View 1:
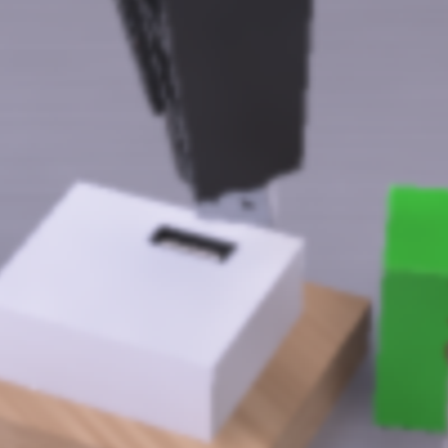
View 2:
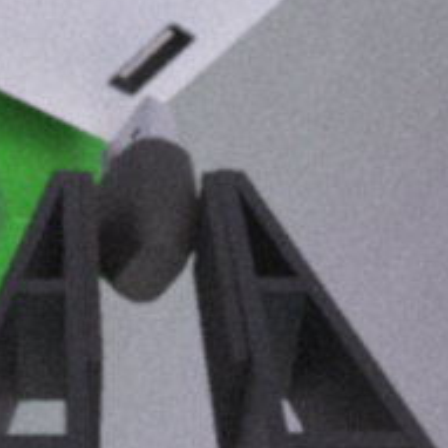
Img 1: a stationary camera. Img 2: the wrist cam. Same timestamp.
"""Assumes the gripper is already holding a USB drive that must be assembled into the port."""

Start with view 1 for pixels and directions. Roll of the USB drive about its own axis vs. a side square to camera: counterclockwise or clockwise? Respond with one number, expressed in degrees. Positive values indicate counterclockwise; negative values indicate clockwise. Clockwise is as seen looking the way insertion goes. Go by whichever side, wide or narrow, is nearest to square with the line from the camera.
-20

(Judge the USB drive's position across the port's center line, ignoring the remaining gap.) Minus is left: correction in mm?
-7 mm

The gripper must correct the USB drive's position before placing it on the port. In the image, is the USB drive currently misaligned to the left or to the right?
To the right

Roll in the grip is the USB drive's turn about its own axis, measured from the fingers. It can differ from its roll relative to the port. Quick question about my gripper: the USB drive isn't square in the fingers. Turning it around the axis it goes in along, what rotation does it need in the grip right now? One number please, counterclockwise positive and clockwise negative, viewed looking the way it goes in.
32°

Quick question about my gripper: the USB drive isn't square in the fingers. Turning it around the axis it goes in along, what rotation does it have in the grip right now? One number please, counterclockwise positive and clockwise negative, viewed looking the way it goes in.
-32°

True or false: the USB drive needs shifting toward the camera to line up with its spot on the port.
False

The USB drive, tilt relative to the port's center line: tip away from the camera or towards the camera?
Away

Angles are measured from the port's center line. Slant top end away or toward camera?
away

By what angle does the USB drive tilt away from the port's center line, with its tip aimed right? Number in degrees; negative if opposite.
+8

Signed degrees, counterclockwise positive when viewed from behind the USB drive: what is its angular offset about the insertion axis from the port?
+10

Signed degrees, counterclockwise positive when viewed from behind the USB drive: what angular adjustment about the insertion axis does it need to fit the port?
-10
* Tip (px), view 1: (237, 213)
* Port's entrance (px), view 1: (192, 243)
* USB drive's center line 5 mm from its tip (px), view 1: (233, 193)
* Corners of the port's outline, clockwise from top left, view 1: (161, 225), (237, 245), (224, 262), (148, 242)
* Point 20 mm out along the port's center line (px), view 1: (194, 138)
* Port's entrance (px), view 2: (151, 60)
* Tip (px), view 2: (135, 131)
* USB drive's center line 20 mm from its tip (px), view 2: (144, 219)
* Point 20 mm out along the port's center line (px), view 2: (196, 165)
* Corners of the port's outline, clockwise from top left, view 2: (107, 83), (171, 23), (195, 38), (132, 96)
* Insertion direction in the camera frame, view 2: [-0.25, -0.79, 0.56]
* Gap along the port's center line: 7 mm
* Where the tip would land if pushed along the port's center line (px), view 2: (120, 94)
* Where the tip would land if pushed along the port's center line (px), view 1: (236, 252)

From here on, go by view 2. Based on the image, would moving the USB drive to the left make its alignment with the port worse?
Yes
